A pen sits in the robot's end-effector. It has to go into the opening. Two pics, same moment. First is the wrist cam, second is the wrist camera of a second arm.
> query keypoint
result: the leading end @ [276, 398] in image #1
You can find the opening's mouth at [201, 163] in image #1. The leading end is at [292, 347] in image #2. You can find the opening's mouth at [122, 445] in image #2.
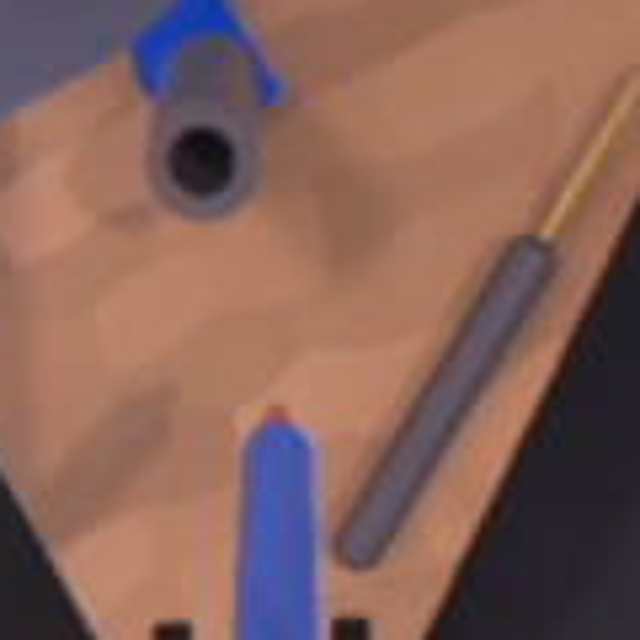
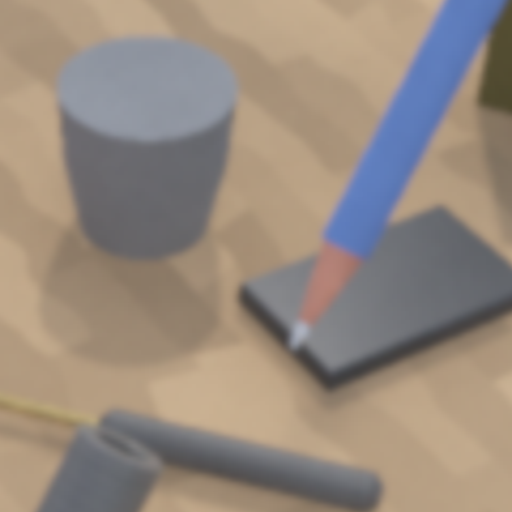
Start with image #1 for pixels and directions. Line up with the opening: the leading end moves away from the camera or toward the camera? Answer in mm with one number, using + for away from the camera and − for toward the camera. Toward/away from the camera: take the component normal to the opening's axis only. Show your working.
Image #1: leading end at [276, 398], opening at [201, 163]
Image #2: leading end at [292, 347], opening at [122, 445]
Let g be the gap along the axis, d the offset away from image #1's camera, and s the offset to the right in image #1
s ≈ 9.4 mm
In image #1 it looks 25.2 mm out along the axis: 0.26 g + 0.96 d - 0.08 s = 25.2
In image #2 it looks 25.1 mm out along the axis: 0.98 g + 0.07 d + 0.19 s = 25.1
Solving: g = 22.3 mm, d = 21.0 mm
Answer: -21.0
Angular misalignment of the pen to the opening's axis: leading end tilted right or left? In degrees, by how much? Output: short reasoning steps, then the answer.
Leading end at [276, 398]
50 mm back along its center line: [275, 595]
If it were straight, that would be at [284, 602]
The difference has a component of 9.4 px left
At about 10.35 px/mm, that's 9.4 / 10.35 = 0.9 mm
Its rear end leans asin(0.9 / 50) = 1° that way, so its leading end points right
Answer: 1° right
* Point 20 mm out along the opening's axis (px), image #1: [198, 213]
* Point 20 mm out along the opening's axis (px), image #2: [184, 324]
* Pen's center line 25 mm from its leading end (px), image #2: [370, 199]
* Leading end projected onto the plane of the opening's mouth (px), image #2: [224, 474]
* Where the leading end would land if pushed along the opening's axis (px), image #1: [274, 330]
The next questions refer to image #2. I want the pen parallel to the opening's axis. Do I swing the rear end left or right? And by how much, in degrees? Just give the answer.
0°
